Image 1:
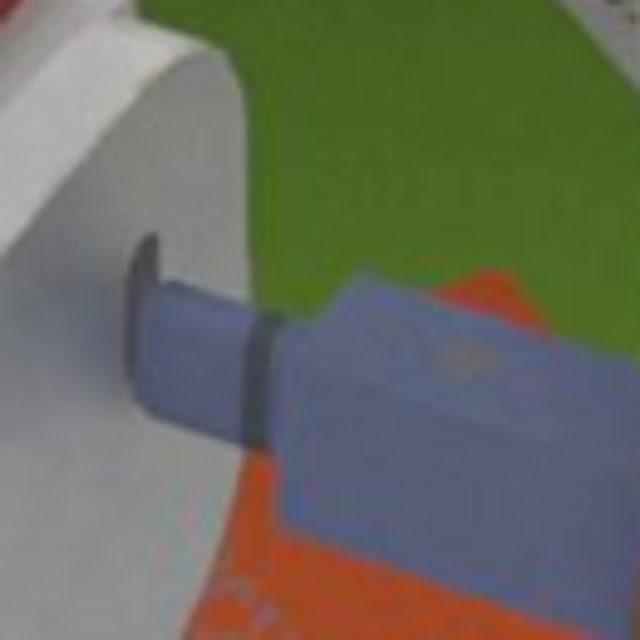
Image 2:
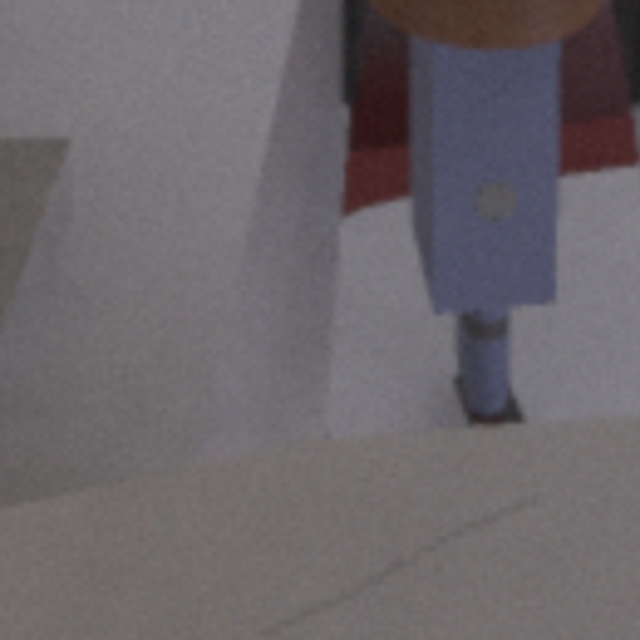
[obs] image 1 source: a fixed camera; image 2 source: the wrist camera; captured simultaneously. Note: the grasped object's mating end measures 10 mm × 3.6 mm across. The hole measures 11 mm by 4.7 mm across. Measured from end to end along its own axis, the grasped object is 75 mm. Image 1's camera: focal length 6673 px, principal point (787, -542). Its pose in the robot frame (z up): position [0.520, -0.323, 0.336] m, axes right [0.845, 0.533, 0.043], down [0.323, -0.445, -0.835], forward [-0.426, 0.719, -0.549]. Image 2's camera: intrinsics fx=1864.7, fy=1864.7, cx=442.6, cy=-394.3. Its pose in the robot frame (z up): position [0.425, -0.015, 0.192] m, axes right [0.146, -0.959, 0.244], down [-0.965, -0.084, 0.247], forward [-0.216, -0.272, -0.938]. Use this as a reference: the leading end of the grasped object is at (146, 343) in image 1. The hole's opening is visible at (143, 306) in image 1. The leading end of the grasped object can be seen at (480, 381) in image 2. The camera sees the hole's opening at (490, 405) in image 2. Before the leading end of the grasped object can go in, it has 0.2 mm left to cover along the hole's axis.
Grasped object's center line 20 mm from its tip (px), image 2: (481, 175)
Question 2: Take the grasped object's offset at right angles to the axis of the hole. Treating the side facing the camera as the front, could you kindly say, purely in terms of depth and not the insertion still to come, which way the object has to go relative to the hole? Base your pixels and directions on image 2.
Toward the front
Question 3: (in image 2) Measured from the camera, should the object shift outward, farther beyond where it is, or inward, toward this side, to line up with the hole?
Inward
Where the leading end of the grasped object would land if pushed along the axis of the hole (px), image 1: (144, 342)
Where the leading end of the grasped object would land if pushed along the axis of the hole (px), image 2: (480, 382)
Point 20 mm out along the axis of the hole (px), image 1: (431, 401)
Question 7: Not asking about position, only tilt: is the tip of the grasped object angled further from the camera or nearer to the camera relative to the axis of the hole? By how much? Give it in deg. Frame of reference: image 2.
0°
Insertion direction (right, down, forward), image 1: [-0.92, -0.25, 0.31]
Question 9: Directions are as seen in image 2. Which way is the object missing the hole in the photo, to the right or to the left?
It's missing it to the left.
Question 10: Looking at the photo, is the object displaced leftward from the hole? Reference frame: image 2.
Yes
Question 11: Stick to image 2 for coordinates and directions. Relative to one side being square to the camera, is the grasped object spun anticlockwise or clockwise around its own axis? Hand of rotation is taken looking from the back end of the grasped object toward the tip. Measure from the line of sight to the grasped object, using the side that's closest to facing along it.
Anticlockwise
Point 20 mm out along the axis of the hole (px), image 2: (491, 197)
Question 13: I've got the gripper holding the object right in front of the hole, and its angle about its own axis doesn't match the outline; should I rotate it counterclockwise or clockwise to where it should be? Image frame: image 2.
Rotate it 5° counterclockwise.
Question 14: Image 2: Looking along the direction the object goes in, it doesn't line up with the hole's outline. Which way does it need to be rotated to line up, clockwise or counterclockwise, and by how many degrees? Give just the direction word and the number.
counterclockwise 5
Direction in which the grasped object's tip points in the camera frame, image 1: [-0.92, -0.26, 0.31]
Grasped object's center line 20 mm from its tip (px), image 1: (433, 439)
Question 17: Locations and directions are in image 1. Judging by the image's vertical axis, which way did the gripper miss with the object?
Down
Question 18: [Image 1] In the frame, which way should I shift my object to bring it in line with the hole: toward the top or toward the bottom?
top
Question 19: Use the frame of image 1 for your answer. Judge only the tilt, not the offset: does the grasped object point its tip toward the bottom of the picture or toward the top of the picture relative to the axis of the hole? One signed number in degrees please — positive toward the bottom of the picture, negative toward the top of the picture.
0
